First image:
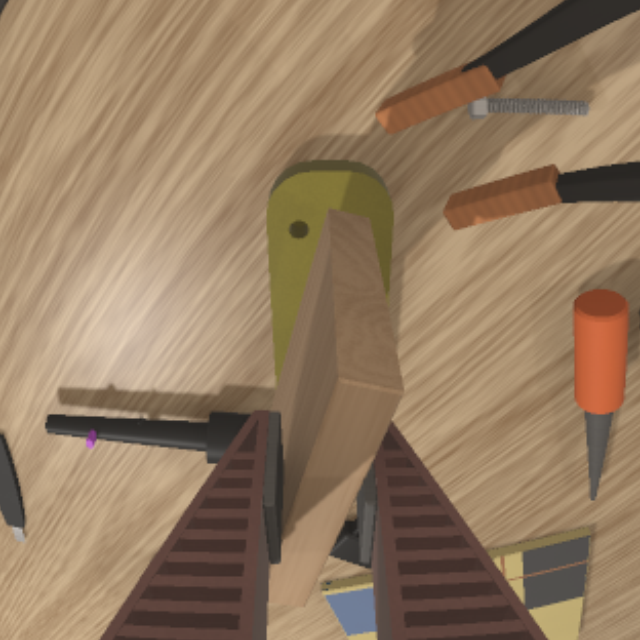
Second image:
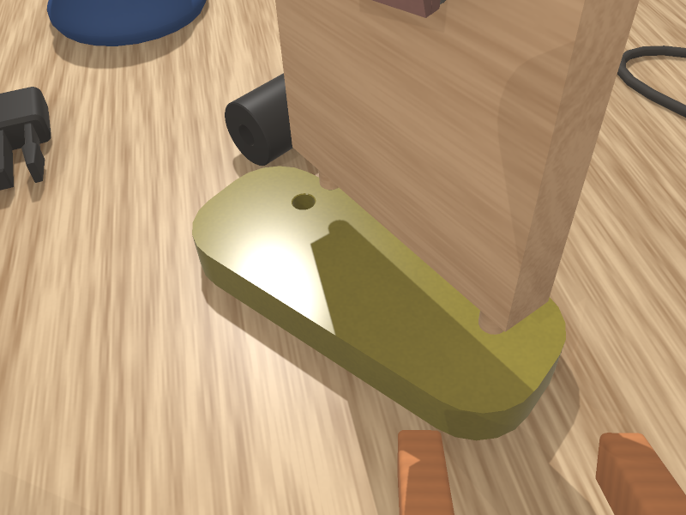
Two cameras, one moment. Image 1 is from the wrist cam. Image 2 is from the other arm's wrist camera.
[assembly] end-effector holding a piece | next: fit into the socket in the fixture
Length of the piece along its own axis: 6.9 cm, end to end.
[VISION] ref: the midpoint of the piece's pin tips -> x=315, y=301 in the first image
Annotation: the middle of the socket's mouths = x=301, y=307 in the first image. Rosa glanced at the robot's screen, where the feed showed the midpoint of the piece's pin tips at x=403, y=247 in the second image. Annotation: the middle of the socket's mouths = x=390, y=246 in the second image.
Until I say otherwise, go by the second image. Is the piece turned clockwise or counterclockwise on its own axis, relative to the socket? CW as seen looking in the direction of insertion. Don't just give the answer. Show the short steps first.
Across its leading end, its midline runs from x=393, y=253 to x=412, y=242
Matched to the socket, that would run from x=396, y=254 to x=410, y=240
So it's rolled about 15° clockwise
Final answer: clockwise
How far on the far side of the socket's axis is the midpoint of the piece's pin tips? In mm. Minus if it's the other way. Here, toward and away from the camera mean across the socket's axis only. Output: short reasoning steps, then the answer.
The second image: leading end at x=403, y=247, socket at x=390, y=246
The first image: leading end at x=315, y=301, socket at x=301, y=307
Let g be the gap along the axis, d the offset away from the second image's camera, and s the offset to the right in the second image
s ≈ 2.5 mm
In the second image it looks -0.1 mm out along the axis: 0.69 g + 0.73 d - 0.01 s = -0.1
In the first image it looks 3.7 mm across the axis (right is positive): -0.8 d - 0.6 s = 3.7
Solving: g = 6.8 mm, d = -6.5 mm
Final answer: -6.5
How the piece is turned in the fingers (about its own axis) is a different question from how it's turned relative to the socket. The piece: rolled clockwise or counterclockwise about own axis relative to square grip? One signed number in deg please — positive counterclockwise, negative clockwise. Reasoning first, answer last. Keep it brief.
Across its leading end, its midline runs from x=393, y=253 to x=412, y=242
Square in the fingers, that would run from x=396, y=254 to x=410, y=240
So it's rolled about 15° clockwise
Final answer: -15
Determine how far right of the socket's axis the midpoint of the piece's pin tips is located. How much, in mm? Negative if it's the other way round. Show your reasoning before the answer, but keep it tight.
Leading end at x=403, y=247, socket at x=390, y=246
Gap along the axis ≈ 6.7 mm
Pushed straight in, it lands at x=402, y=271
Its miss has a component of 12.9 px right
Scale that way ≈ 5.16 px/mm
Offset = 12.9 / 5.16 = 2.5 mm
Final answer: 2.5
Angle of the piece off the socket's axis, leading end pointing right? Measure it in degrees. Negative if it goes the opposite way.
0
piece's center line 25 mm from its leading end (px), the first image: x=316, y=360
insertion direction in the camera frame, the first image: [-0.02, -0.65, 0.76]
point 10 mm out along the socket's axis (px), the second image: x=390, y=210
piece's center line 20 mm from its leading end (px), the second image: x=406, y=162
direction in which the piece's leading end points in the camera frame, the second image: [0.04, 0.68, 0.74]
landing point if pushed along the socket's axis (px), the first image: x=315, y=289
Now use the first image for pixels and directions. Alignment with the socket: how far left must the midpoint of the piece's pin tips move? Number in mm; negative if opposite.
3.8
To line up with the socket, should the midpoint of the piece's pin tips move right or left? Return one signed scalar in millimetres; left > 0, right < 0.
3.8
